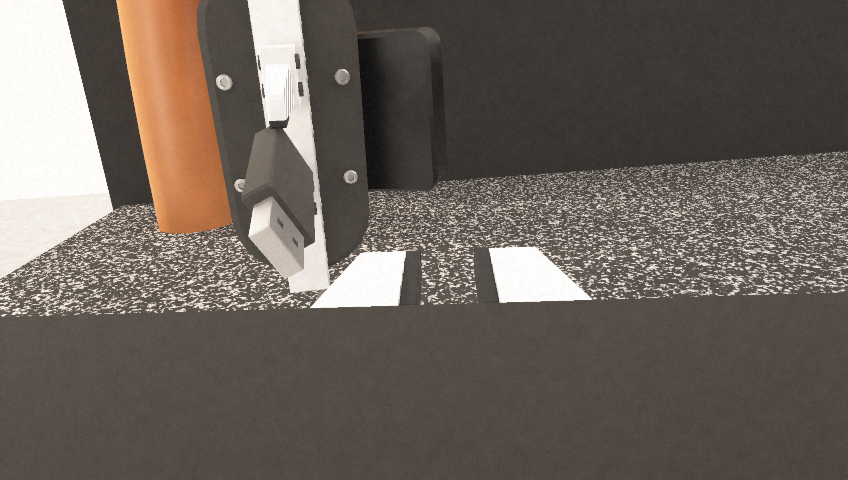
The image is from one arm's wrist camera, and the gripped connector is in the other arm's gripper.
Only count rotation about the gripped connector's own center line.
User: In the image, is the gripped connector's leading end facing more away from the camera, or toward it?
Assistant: toward

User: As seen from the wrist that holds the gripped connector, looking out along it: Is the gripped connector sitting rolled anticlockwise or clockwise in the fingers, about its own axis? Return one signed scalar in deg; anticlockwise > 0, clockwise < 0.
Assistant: -26
